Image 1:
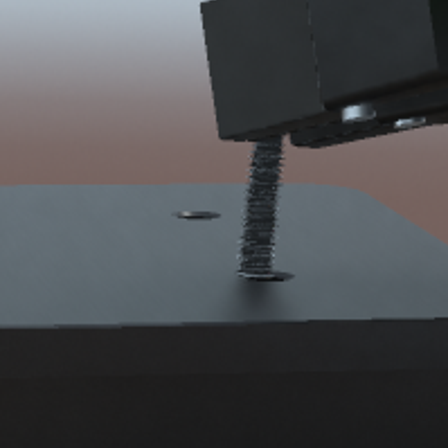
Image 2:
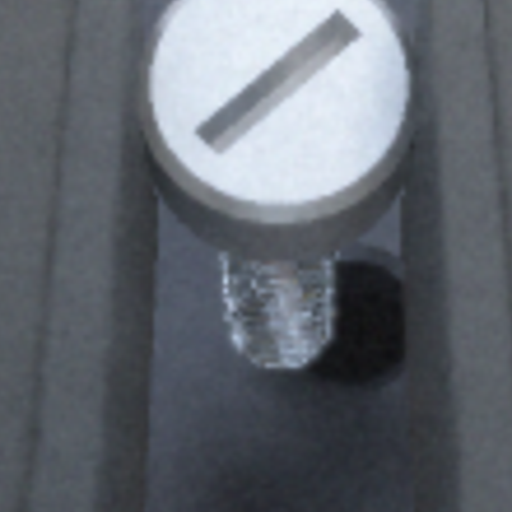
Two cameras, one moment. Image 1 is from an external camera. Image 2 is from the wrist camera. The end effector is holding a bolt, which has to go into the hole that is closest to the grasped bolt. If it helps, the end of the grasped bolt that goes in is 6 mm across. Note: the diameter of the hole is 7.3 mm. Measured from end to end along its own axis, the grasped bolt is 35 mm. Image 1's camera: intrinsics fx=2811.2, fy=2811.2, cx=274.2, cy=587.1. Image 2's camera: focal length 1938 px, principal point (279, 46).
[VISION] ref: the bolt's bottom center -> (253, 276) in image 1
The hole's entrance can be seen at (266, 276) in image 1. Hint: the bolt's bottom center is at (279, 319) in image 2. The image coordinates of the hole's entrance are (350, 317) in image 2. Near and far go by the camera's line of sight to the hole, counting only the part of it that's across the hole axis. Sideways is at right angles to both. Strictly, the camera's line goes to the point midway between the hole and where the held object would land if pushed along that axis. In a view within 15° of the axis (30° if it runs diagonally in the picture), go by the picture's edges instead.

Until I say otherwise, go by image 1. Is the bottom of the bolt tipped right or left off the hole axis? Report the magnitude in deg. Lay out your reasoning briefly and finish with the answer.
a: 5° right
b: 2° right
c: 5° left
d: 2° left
Bottom at (253, 276)
10 mm back along its center line: (261, 209)
If it were straight, that would be at (255, 209)
The difference has a component of 5.8 px right
At about 6.71 px/mm, that's 5.8 / 6.71 = 0.9 mm
Its upper end leans asin(0.9 / 10) = 5° that way, so its bottom points left
So: c

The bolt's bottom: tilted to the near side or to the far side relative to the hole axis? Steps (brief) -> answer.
Bottom at (253, 276)
10 mm back along its center line: (261, 209)
If it were straight, that would be at (255, 209)
The difference has a component of 1.2 px to the far side
At about 1.05 px/mm, that's 1.2 / 1.05 = 1.1 mm
Its upper end leans asin(1.1 / 10) = 6° that way, so its bottom points to the near side
So: near side

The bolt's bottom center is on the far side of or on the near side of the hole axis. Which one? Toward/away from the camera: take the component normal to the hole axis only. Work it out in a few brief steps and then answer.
Image 1: bottom at (253, 276), hole at (266, 276)
Image 2: bottom at (279, 319), hole at (350, 317)
Let g be the gap along the axis, d the offset away from image 1's camera, and s the offset to the right in image 1
s ≈ -1.9 mm
In image 1 it looks -0.1 mm out along the axis: 0.98 g + 0.18 d = -0.1
In image 2 it looks -3.8 mm across the axis (right is positive): 0.99 d + 0.17 s = -3.8
Solving: g = 0.5 mm, d = -3.5 mm
So: near side
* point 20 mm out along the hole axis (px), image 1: (269, 143)
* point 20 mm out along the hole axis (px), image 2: (302, 199)
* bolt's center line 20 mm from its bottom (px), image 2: (279, 205)
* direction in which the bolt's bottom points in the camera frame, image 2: [0.00, 0.40, 0.92]
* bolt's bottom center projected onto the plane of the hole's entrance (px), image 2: (280, 322)
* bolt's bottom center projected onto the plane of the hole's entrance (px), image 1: (253, 279)

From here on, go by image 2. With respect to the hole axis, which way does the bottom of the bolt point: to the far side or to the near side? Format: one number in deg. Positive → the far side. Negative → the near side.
4

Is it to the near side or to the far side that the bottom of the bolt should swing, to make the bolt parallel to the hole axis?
near side
